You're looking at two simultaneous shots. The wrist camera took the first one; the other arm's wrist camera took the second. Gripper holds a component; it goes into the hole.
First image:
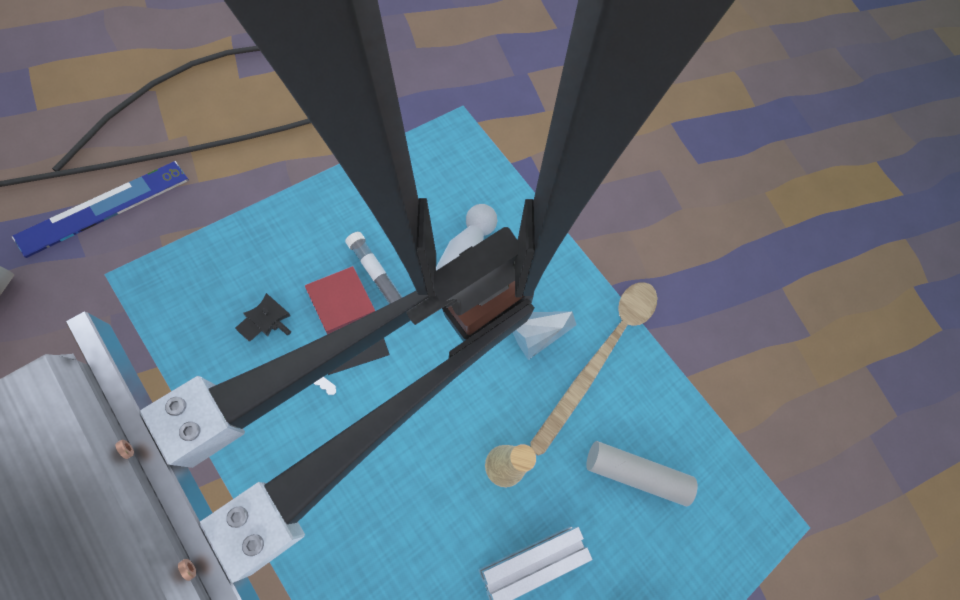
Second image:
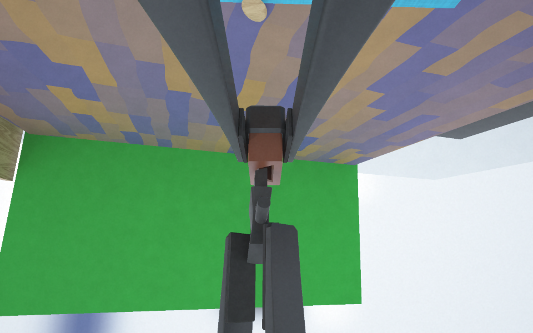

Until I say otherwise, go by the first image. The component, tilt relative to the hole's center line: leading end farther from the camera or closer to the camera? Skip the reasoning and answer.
Farther
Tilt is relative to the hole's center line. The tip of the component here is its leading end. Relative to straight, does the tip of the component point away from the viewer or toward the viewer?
away
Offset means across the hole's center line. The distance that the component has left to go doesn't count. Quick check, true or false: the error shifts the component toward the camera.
True
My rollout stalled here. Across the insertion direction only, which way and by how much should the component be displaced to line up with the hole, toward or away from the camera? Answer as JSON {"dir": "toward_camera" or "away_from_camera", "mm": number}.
{"dir": "away_from_camera", "mm": 1.8}
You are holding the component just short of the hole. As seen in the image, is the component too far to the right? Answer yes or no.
Yes
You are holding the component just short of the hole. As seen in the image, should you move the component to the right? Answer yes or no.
No
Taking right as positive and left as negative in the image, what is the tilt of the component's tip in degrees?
6.9°
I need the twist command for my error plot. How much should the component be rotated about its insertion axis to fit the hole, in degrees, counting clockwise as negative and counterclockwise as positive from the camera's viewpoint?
4.7°
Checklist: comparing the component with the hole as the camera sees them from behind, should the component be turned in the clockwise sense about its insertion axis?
No
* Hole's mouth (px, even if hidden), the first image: [487, 286]
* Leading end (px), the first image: [491, 291]
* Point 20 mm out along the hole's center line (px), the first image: [486, 263]
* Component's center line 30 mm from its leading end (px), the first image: [475, 264]
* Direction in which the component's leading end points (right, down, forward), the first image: [0.15, 0.19, 0.97]
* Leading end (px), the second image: [260, 176]
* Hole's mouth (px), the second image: [265, 174]
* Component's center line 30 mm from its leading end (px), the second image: [258, 252]
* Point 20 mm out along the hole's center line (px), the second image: [265, 224]
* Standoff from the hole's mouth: 1.1 mm
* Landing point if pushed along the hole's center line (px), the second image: [260, 174]
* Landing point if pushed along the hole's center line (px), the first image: [491, 292]
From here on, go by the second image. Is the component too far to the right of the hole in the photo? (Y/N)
N
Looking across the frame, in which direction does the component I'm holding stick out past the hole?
To the left.
